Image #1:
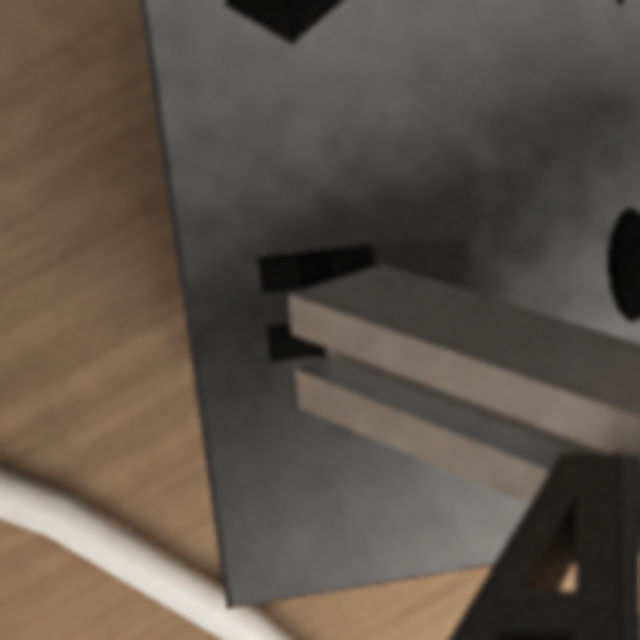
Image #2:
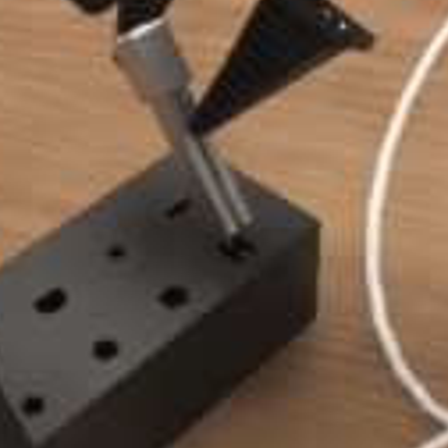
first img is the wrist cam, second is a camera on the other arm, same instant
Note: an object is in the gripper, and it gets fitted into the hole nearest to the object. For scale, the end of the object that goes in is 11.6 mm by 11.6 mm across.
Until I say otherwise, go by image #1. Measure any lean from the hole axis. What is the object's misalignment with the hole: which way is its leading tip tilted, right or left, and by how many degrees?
Left, 34 degrees

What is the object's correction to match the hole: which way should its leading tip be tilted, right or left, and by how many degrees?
Right, 34 degrees

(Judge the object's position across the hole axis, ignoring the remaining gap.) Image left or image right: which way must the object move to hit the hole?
Image left

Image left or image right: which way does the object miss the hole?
Image right
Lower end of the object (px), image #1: (342, 334)
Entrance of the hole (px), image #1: (321, 303)
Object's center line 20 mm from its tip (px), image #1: (479, 384)
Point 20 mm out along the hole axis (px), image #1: (332, 372)
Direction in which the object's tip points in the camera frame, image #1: [-0.75, -0.19, 0.63]
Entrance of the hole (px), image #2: (236, 248)
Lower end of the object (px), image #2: (232, 227)
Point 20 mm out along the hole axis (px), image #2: (234, 212)
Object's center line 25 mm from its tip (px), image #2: (205, 171)
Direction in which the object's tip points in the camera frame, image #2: [0.40, 0.86, 0.31]
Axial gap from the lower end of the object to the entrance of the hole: 11 mm
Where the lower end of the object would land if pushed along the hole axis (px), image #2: (234, 246)
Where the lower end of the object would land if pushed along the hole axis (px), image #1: (335, 300)

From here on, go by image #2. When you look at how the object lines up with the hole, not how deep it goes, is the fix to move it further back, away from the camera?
No

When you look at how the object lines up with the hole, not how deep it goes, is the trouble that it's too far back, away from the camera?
Yes

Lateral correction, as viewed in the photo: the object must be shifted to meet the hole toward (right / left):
Right

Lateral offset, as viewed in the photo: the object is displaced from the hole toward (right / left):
Left
